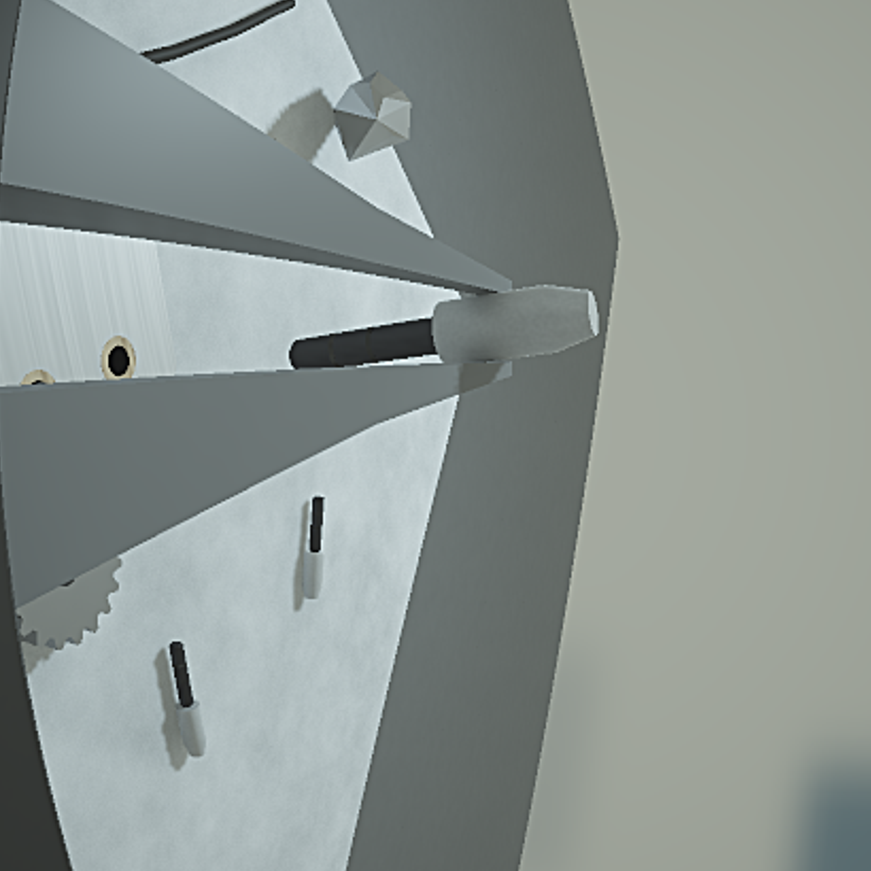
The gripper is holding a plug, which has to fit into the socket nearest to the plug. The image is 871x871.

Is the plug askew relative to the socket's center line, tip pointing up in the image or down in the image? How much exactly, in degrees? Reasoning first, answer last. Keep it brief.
Tip at [295, 357]
50 mm back along its center line: [561, 317]
If it were straight, that would be at [563, 357]
The difference has a component of 39.5 px up in the image
At about 6.27 px/mm, that's 39.5 / 6.27 = 6.3 mm
Its tail end leans asin(6.3 / 50) = 7° that way, so its tip points down in the image
So: down, 7°

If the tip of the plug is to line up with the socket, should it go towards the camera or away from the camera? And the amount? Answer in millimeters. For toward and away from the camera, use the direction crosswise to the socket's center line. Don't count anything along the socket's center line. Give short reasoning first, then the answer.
Tip at [295, 357], socket at [118, 361]
Gap along the axis ≈ 46.9 mm
Pushed straight in, it lands at [118, 361]
Its miss has a component of 0.5 px towards the camera
Scale that way ≈ 3.22 px/mm
Offset = 0.5 / 3.22 = 0.2 mm
So: away, 0.2 mm

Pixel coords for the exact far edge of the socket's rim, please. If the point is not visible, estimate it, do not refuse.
[129, 360]

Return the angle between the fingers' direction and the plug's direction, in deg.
90°

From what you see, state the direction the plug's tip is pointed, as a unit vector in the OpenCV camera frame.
[-0.94, 0.09, 0.33]

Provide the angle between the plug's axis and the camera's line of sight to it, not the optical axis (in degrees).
57°

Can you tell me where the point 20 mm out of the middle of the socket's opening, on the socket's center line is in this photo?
[186, 359]
